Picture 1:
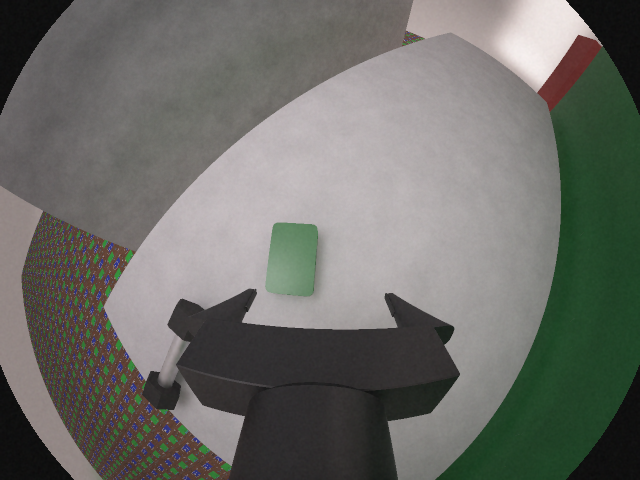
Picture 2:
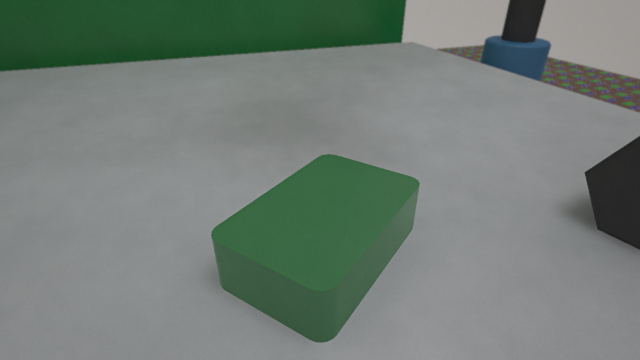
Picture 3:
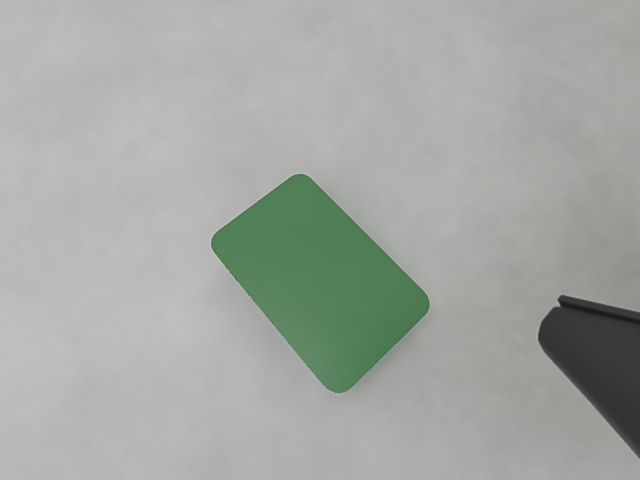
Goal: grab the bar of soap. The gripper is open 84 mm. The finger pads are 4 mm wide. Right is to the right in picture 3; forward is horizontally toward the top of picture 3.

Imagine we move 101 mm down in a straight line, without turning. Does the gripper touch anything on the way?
No.
